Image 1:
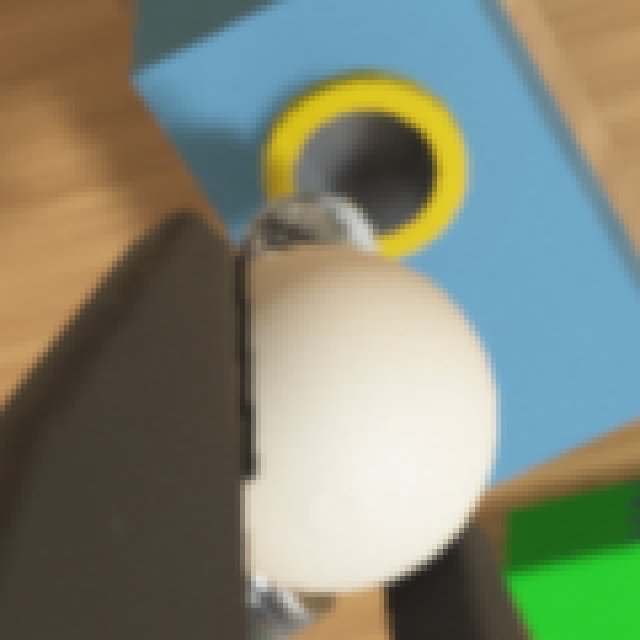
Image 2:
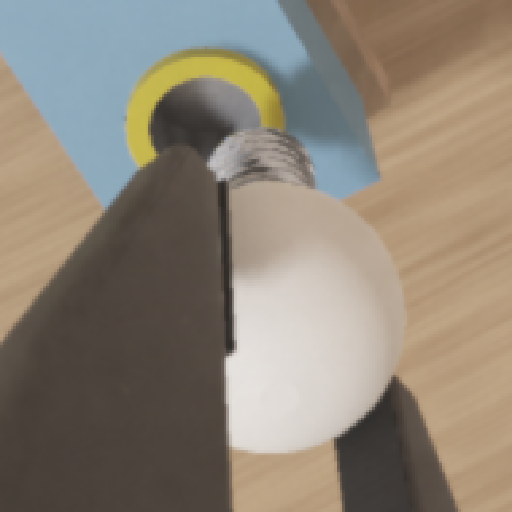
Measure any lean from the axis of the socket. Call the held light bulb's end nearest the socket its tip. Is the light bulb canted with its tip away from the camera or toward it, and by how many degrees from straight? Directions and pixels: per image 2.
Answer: Tip toward the camera, 2°
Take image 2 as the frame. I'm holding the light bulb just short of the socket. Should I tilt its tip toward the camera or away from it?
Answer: Away from the camera.
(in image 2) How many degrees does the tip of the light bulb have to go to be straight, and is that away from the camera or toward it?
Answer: 2°, away from the camera
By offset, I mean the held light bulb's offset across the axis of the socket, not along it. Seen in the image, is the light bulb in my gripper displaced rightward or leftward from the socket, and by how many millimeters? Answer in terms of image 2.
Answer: Rightward, 5.7 mm
